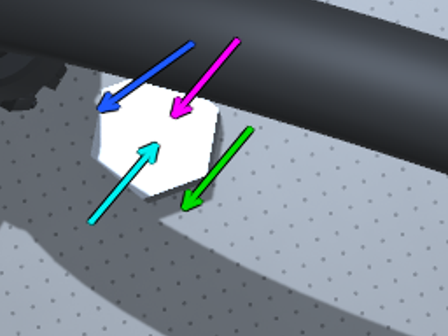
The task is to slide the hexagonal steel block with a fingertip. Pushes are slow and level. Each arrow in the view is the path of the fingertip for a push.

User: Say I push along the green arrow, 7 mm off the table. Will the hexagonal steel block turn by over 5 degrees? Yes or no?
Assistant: Yes
